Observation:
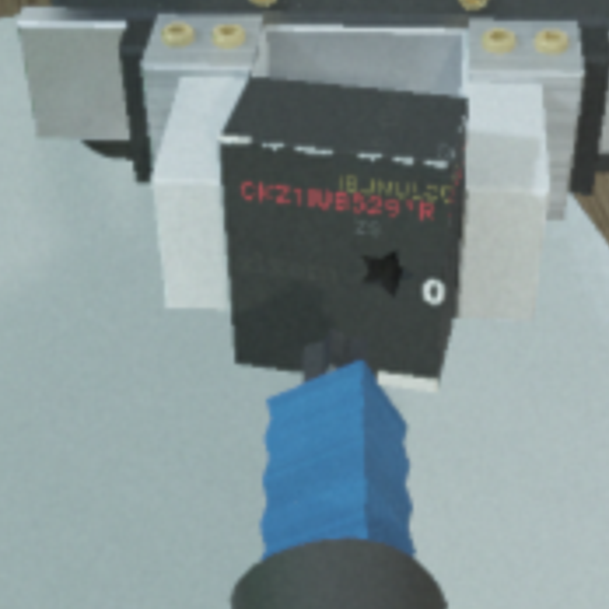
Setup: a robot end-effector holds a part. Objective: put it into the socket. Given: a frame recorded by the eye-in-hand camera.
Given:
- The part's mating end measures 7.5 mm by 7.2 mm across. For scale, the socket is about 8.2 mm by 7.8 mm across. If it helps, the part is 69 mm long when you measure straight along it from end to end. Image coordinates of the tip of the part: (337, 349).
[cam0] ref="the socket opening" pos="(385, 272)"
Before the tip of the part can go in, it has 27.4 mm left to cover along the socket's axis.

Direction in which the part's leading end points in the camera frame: [0.02, -0.69, 0.72]
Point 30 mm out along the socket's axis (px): (339, 421)
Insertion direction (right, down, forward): [0.24, -0.68, 0.70]
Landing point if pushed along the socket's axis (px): (381, 216)

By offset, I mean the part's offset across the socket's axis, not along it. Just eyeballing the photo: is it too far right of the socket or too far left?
It's too far left.

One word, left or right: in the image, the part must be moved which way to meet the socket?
right

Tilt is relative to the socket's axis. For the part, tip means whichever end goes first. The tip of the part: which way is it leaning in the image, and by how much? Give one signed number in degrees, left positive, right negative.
12°

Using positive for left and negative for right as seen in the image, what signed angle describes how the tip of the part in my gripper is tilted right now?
12°

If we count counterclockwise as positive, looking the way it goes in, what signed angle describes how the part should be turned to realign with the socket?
-28°

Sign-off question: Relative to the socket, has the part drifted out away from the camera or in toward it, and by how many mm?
In toward the camera, 8.7 mm

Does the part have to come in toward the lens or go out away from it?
out
